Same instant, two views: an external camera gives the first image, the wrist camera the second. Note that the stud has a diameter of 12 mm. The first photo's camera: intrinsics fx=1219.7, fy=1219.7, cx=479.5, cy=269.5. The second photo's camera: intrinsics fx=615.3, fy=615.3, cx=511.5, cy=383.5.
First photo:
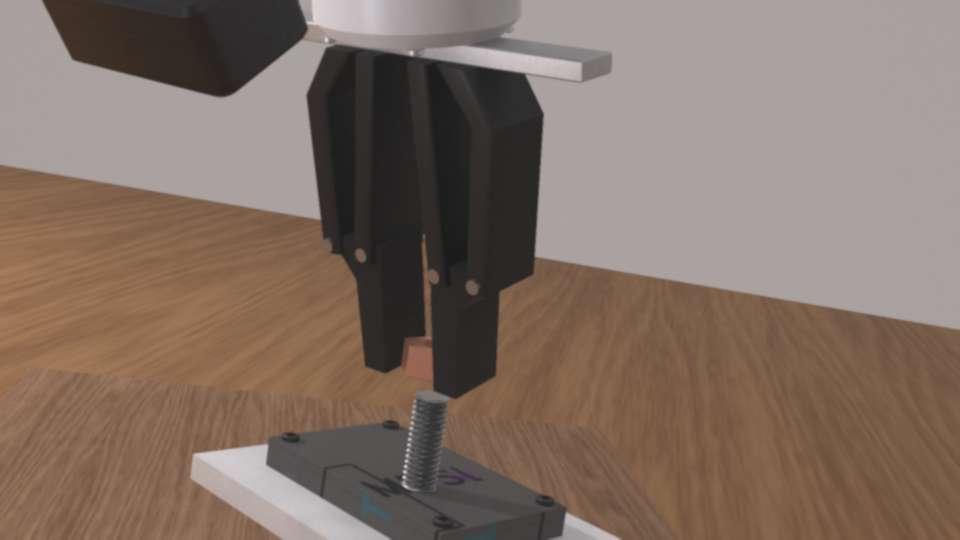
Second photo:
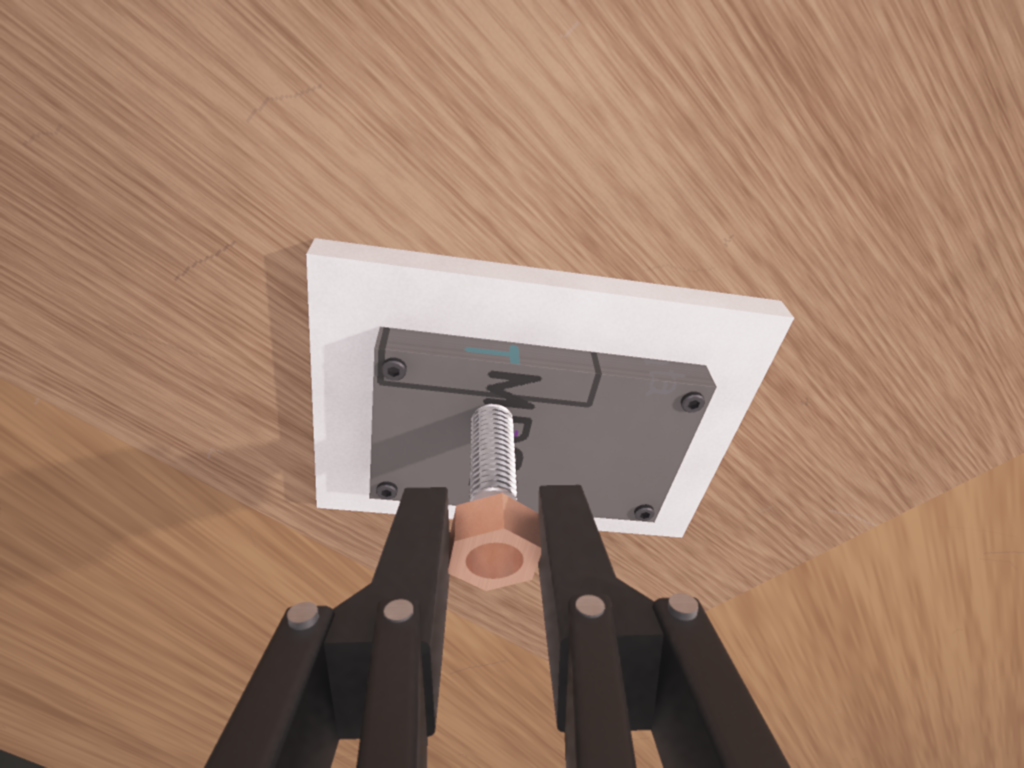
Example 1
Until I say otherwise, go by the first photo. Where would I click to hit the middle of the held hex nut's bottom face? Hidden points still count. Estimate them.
(431, 374)

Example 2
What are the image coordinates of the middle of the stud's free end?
(432, 395)

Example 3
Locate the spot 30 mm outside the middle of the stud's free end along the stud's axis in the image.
(445, 308)

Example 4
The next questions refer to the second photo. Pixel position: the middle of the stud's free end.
(493, 505)

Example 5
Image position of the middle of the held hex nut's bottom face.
(493, 524)

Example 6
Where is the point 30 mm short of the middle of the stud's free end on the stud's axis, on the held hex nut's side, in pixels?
(494, 616)

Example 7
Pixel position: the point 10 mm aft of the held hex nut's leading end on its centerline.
(494, 560)

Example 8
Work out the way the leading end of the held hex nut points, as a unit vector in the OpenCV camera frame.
[-0.05, -0.61, 0.79]

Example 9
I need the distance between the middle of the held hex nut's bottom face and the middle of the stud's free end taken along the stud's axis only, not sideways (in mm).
7.7 mm

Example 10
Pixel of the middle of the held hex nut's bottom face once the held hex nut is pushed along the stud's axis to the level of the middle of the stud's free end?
(493, 499)

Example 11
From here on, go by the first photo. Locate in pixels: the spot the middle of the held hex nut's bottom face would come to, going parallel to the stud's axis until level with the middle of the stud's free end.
(428, 396)

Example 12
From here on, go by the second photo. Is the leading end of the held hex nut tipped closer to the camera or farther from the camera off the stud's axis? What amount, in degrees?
0 deg

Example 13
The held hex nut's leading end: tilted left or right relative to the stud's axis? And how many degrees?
Left, 1 deg

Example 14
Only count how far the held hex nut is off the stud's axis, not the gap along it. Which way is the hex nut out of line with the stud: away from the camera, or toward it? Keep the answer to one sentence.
It is out of line toward the camera.

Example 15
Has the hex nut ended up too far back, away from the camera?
No

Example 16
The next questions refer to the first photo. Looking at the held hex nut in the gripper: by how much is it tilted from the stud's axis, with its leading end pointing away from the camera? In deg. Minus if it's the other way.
0
